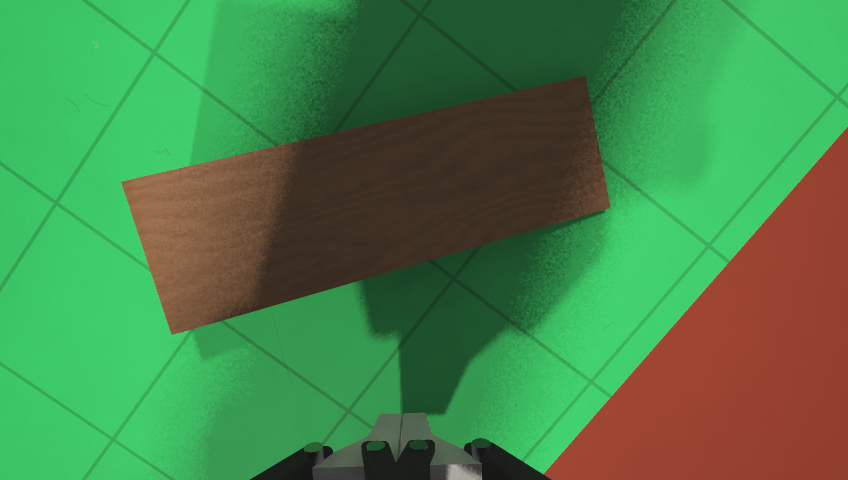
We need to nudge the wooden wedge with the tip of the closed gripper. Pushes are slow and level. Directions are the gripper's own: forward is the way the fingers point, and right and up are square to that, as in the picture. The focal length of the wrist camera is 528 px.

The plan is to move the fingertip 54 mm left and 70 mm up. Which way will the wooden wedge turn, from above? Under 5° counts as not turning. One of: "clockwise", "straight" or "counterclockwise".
clockwise

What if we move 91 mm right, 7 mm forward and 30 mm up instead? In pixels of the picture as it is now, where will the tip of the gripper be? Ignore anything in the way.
[717, 332]

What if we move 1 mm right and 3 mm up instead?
[406, 440]
